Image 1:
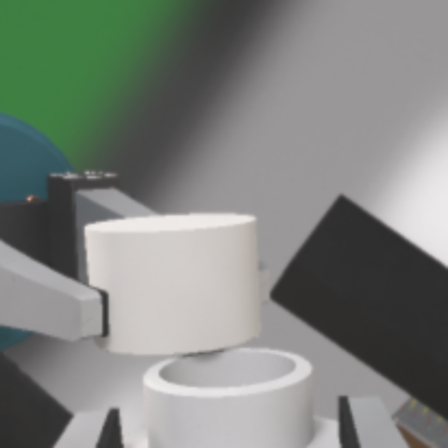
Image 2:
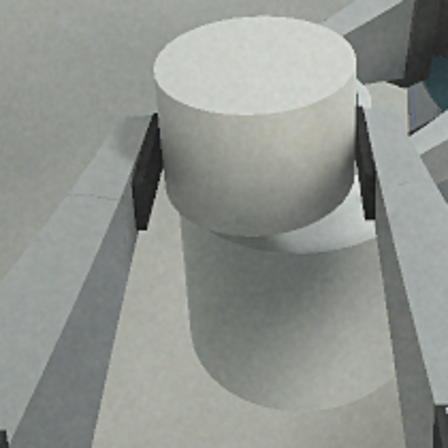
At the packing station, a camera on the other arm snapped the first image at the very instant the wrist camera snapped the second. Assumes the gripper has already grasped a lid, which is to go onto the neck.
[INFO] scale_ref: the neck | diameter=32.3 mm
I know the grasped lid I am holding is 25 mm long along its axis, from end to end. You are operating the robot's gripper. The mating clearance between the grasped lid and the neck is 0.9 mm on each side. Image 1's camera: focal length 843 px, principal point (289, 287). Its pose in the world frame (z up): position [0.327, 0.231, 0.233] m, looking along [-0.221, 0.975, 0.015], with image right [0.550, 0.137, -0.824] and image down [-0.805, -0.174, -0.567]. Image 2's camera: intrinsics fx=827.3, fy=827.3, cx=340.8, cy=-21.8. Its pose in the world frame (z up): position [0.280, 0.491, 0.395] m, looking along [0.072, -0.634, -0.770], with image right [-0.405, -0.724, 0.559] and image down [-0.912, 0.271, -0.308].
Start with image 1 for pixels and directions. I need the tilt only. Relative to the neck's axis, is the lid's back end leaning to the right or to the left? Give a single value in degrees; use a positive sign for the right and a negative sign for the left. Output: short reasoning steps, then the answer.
Leading end at (178, 335)
20 mm back along its center line: (172, 246)
If it were straight, that would be at (172, 246)
The difference has a component of 0.0 px to the left
At about 4.59 px/mm, that's 0.0 / 4.59 = 0.0 mm
Its back end leans asin(0.0 / 20) = 0° that way
Final answer: 0
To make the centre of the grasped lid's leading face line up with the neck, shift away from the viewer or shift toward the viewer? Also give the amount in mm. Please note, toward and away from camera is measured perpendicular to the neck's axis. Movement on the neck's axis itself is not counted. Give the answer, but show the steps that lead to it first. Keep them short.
Image 1: leading end at (178, 335), neck at (227, 368)
Image 2: leading end at (260, 173), neck at (301, 98)
Let g be the gap along the axis, d the offset away from image 1's camera, and s the offset to the right in image 1
s ≈ -9.7 mm
In image 1 it looks 8.0 mm out along the axis: 0.97 g + 0.26 d + 0.01 s = 8.0
In image 2 it looks -14.3 mm out along the axis: 0.85 g - 0.43 d + 0.3 s = -14.3
Solving: g = 0.8 mm, d = 28.1 mm
Final answer: toward, 28.1 mm
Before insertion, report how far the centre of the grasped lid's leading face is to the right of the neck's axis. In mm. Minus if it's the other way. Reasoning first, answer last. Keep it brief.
Leading end at (178, 335), neck at (227, 368)
Gap along the axis ≈ 0.8 mm
Pushed straight on, it lands at (178, 338)
Its miss has a component of 46.9 px to the left
Scale that way ≈ 4.83 px/mm
Offset = 46.9 / 4.83 = 9.7 mm
Final answer: -9.7
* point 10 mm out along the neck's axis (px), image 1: (224, 317)
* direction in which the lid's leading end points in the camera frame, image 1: [0.04, 0.98, 0.17]
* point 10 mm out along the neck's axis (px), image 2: (300, 60)
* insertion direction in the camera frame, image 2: [0.00, 0.92, 0.40]
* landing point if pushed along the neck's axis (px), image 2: (261, 176)
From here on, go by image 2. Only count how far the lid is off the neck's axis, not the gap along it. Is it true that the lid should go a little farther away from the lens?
Yes
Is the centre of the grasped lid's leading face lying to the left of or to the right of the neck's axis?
left
